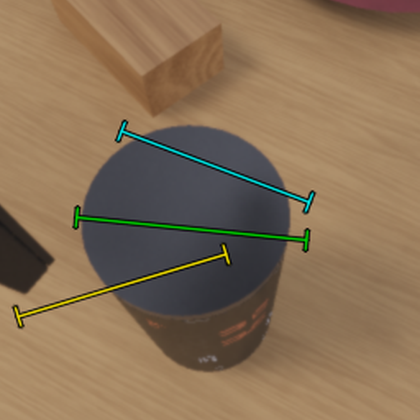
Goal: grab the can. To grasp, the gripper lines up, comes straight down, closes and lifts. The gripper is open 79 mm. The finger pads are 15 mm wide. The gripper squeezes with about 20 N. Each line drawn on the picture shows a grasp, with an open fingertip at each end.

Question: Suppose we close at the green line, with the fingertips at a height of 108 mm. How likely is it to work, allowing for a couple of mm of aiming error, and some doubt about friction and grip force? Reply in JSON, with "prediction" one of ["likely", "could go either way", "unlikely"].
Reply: {"prediction": "likely"}
